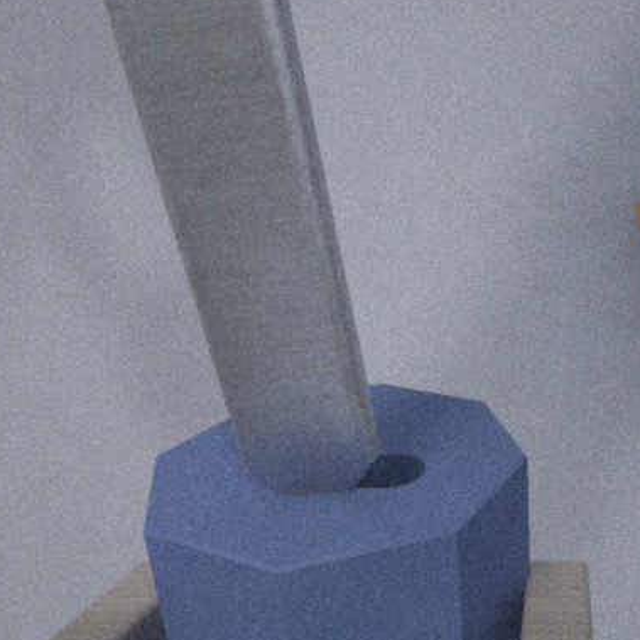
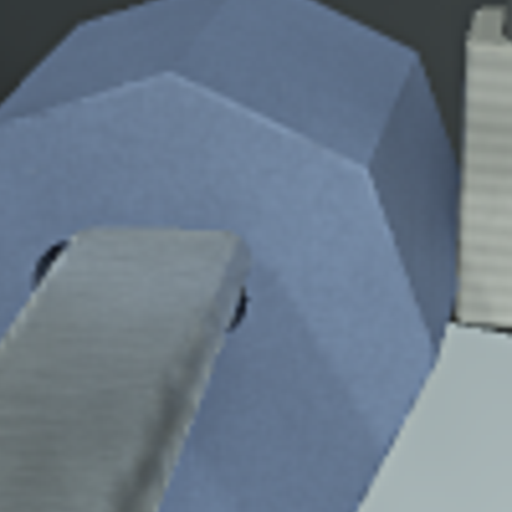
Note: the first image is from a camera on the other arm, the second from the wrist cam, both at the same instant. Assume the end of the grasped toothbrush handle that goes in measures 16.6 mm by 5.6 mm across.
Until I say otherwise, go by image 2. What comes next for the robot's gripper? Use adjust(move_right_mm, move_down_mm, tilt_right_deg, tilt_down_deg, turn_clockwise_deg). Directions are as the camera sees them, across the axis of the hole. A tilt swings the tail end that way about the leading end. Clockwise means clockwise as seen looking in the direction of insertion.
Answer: adjust(-2.7, 4.6, -4, 5, 2)
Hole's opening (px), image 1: x=349, y=470
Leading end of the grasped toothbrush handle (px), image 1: x=320, y=485
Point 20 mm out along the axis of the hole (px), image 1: x=333, y=325
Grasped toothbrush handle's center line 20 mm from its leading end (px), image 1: x=283, y=339
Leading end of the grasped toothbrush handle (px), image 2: x=165, y=246
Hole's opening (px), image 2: x=139, y=290
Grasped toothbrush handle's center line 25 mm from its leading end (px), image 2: x=118, y=333
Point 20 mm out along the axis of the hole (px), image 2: x=83, y=380
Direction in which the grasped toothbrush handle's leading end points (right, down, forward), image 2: [-0.01, -0.19, 0.98]
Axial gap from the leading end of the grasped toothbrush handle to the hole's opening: 0.5 mm
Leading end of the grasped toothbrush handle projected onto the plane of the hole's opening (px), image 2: x=166, y=244
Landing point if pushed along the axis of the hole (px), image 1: x=320, y=489
